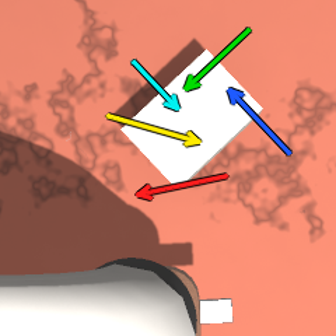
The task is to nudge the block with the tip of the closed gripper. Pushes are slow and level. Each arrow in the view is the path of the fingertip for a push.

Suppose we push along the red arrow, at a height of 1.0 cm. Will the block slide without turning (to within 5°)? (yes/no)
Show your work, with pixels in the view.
The push goes from (226, 176) to (138, 194).
In the view, it goes mostly left.
The center of mass is at (193, 121).
The push's line passes below the center of mass.
Pushing left, below the center of mass, turns it clockwise.
Answer: no
